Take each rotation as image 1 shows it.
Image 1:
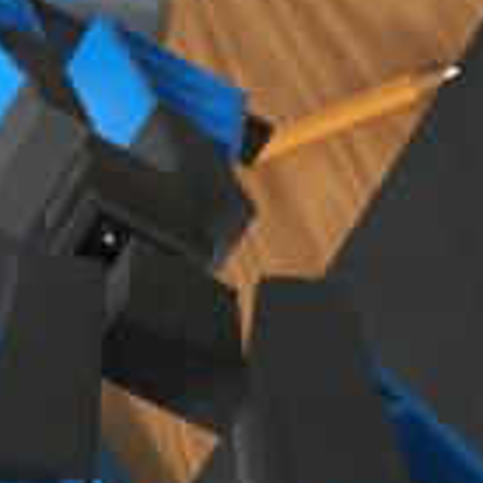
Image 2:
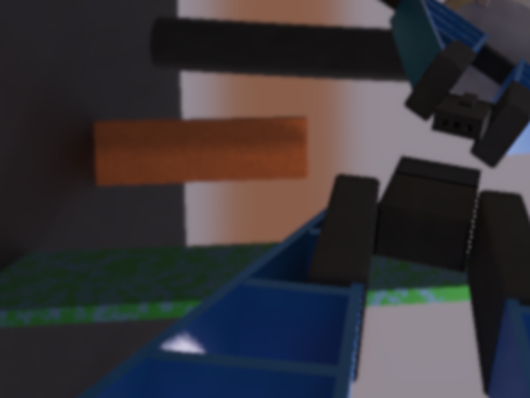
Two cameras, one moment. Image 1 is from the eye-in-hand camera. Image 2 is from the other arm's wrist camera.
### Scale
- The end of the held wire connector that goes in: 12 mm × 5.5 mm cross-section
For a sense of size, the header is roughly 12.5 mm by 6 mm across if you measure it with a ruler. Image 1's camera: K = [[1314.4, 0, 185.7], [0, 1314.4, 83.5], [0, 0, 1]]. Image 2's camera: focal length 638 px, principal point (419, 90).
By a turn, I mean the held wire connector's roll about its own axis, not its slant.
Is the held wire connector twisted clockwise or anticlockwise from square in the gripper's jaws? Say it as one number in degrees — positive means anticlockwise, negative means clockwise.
-24
